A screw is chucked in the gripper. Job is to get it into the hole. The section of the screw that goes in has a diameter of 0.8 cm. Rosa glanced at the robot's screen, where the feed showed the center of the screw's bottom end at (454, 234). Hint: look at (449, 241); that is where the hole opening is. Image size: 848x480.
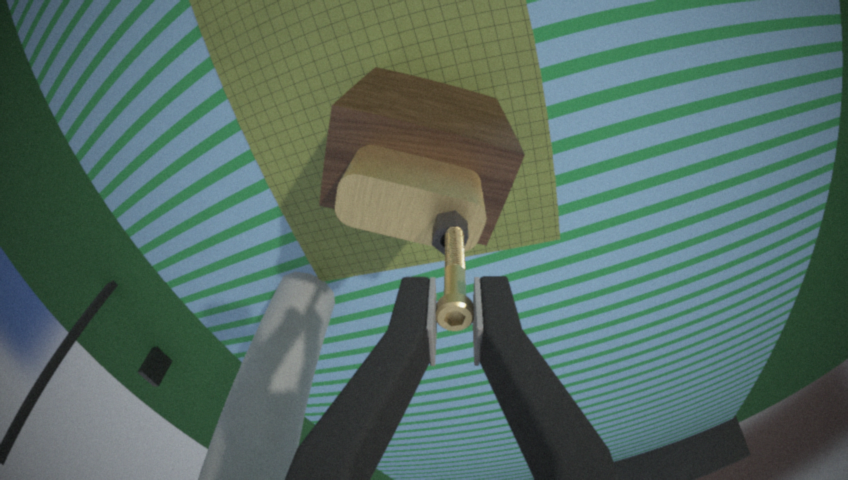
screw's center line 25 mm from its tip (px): (454, 266)
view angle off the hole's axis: 36°
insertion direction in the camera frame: [0.06, -0.58, 0.81]
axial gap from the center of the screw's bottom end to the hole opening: 2 mm
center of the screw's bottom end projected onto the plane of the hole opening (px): (454, 232)

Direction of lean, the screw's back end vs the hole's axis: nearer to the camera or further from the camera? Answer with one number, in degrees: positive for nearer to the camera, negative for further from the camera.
+6

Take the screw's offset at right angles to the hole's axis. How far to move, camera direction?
5 mm away from the camera.

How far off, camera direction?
5 mm too close to the camera.
